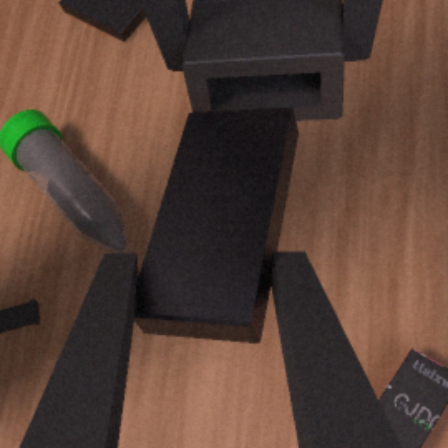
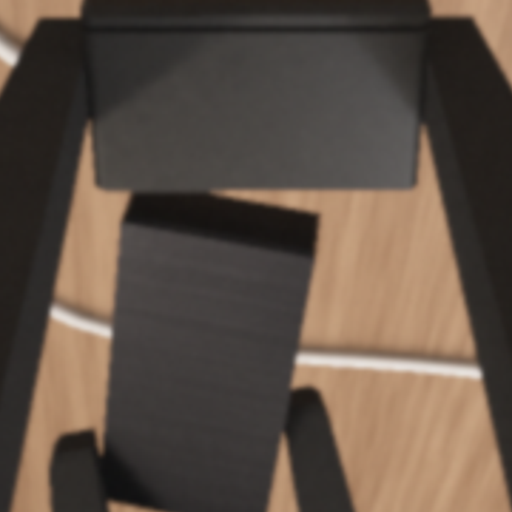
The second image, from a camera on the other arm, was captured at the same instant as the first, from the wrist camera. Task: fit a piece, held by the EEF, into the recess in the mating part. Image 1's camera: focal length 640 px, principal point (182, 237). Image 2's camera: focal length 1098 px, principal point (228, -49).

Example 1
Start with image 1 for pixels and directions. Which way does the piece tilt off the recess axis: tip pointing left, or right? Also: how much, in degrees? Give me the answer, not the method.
7° right
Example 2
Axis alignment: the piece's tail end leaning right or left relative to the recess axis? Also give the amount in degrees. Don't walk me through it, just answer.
7° left
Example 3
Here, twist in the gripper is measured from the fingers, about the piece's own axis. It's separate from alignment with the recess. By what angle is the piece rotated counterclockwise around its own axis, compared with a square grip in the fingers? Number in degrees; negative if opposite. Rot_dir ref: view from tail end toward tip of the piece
16
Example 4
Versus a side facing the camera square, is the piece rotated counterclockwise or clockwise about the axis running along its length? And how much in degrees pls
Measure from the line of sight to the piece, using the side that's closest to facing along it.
23° counterclockwise
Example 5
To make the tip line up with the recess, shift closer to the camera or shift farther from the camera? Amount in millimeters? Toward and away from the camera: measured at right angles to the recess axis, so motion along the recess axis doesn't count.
1.1 mm farther
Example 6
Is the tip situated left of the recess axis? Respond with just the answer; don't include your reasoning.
yes
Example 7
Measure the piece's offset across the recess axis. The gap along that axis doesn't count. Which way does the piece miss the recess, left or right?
left
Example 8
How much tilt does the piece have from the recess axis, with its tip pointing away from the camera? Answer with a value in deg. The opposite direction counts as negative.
-1
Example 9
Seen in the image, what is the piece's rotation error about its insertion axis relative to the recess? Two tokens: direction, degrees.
anticlockwise 8
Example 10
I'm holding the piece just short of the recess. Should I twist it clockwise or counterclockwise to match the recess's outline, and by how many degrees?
Clockwise, 8 degrees.
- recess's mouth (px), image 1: (264, 92)
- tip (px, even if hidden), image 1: (243, 120)
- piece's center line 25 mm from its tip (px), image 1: (222, 207)
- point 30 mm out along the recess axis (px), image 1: (257, 190)
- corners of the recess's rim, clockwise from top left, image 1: (205, 78), (321, 72), (321, 106), (212, 111)
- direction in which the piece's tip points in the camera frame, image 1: [0.23, -0.83, 0.51]
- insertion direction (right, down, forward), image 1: [0.11, -0.84, 0.54]
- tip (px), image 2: (223, 213)
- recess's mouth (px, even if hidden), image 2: (254, 137)
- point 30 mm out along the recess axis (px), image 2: (255, 315)
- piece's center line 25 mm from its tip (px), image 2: (204, 354)
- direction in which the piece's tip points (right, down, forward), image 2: [0.11, -0.88, -0.46]
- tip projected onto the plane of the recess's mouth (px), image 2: (221, 145)
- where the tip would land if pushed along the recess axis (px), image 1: (246, 88)
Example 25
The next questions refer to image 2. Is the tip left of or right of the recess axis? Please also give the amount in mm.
4.1 mm left
